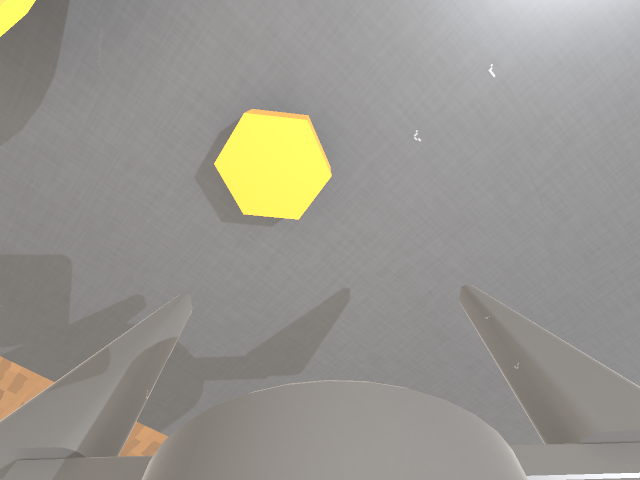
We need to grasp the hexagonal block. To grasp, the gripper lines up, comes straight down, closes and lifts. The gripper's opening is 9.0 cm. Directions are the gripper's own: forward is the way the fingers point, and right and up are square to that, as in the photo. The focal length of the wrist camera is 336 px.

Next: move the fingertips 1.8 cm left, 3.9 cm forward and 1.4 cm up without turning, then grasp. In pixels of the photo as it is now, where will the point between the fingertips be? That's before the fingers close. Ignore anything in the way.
(280, 216)

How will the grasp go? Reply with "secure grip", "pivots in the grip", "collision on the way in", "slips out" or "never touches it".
slips out
